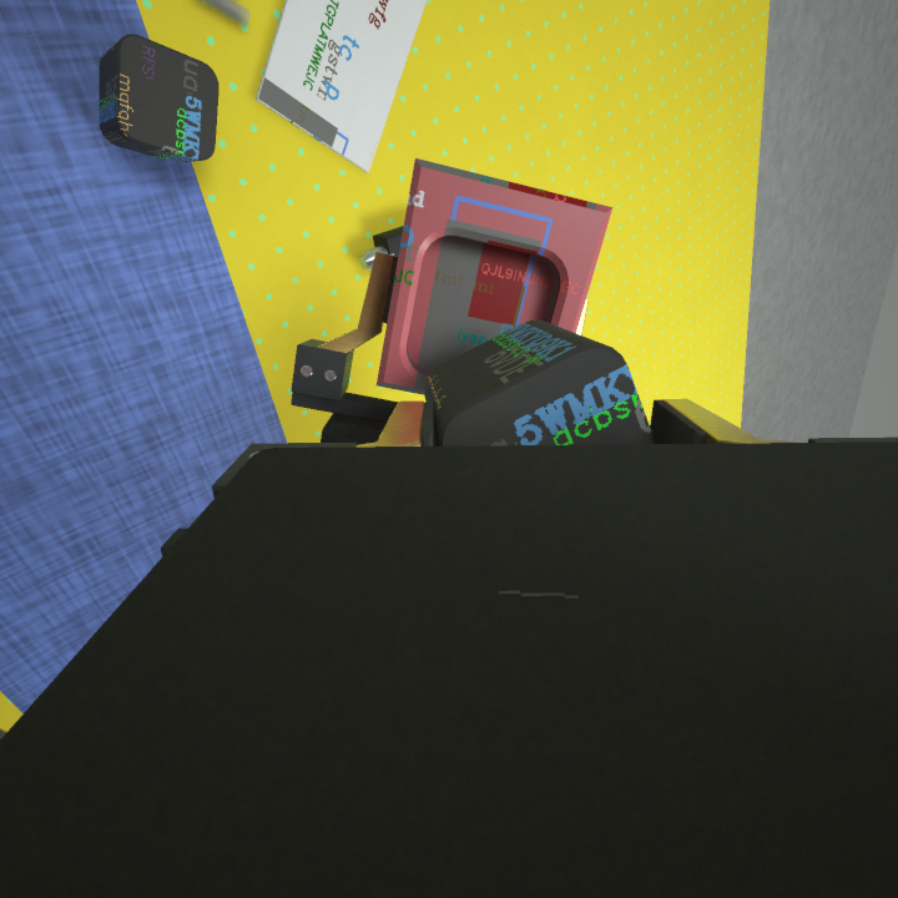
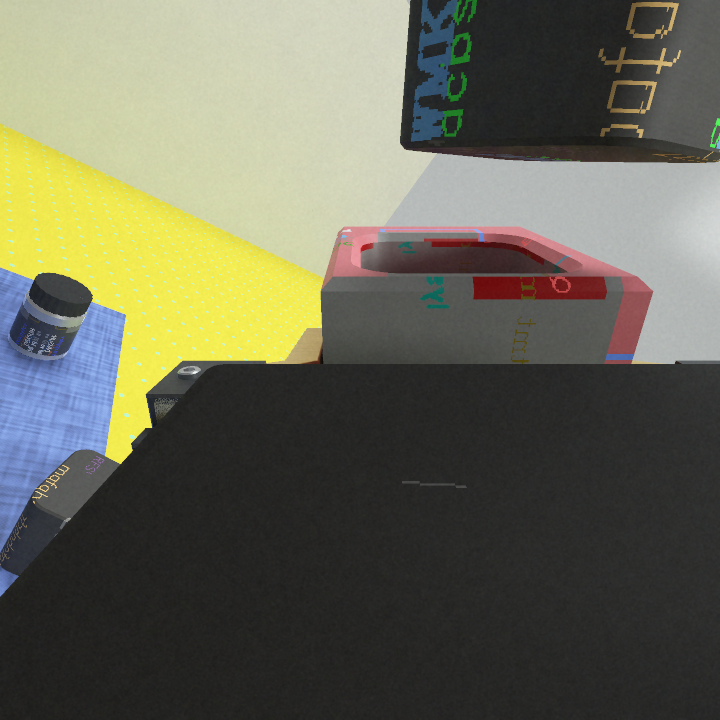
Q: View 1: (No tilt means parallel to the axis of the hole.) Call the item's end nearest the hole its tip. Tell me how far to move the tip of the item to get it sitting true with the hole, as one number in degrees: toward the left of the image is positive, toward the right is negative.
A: -3°
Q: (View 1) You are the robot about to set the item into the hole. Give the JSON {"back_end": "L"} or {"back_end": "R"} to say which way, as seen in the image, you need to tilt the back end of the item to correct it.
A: {"back_end": "L"}
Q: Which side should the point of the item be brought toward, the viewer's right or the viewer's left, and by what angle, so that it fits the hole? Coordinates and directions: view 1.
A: The viewer's right, 3°
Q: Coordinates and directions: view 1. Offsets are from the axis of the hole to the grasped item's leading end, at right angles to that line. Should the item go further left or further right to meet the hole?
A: left
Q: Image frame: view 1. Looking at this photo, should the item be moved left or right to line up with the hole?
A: It should be moved left.
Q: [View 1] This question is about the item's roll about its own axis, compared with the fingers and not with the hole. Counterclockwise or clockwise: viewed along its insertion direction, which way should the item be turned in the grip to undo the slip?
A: It should be turned clockwise in the grip.
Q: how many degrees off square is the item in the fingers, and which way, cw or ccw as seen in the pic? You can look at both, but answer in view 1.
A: 26° ccw
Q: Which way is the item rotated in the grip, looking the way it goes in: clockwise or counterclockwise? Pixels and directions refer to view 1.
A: counterclockwise
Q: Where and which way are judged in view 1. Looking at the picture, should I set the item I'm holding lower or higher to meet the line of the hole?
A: higher
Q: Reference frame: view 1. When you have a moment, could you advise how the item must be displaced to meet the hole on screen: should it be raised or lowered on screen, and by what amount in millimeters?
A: Raised, 23.2 mm
